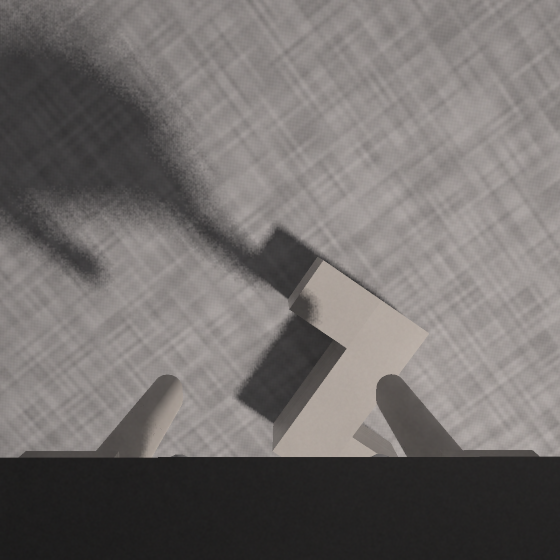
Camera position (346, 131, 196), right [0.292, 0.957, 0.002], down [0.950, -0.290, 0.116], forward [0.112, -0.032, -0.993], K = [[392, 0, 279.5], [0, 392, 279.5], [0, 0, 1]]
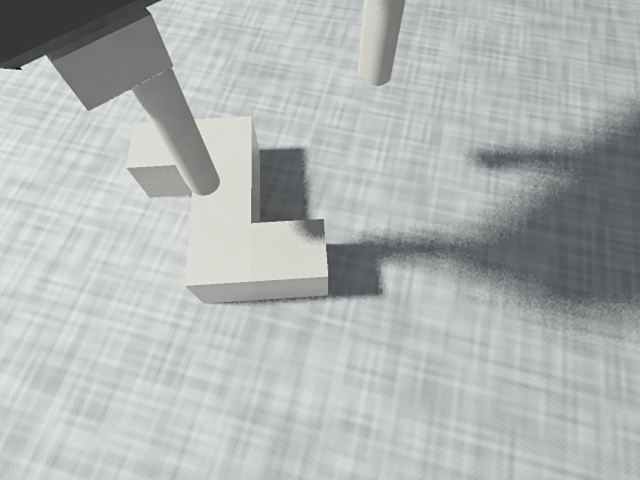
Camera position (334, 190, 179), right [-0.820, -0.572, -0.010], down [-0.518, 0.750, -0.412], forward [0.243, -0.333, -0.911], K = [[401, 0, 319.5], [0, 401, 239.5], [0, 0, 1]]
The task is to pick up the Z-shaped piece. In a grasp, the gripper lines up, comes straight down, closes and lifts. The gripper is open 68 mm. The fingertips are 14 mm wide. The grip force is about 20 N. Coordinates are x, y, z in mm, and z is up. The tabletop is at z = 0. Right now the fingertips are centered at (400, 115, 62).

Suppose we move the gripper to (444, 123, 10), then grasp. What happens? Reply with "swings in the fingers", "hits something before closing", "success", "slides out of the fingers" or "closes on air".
success

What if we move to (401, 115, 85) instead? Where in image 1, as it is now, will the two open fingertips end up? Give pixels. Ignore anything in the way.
(166, 429) and (395, 429)

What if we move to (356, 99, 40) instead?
(124, 282) and (294, 282)
